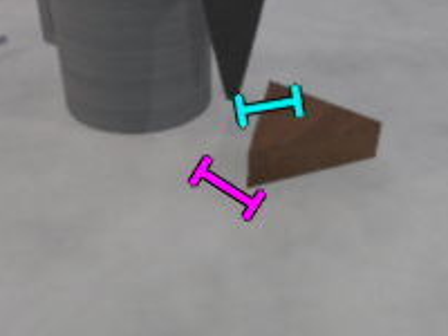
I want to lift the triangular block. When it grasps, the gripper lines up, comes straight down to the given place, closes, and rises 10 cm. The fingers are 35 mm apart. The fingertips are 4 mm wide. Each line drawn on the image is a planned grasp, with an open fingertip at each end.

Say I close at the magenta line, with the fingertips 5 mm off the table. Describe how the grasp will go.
The fingers miss it, and close on air.
